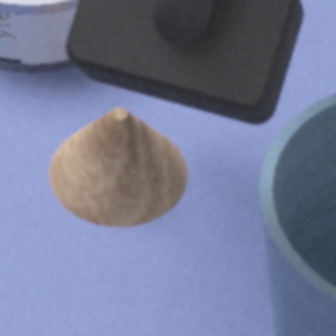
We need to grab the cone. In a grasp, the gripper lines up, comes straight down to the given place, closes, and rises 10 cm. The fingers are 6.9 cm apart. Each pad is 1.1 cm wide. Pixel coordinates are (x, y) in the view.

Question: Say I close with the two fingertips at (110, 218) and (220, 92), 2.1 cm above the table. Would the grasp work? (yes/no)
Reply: no
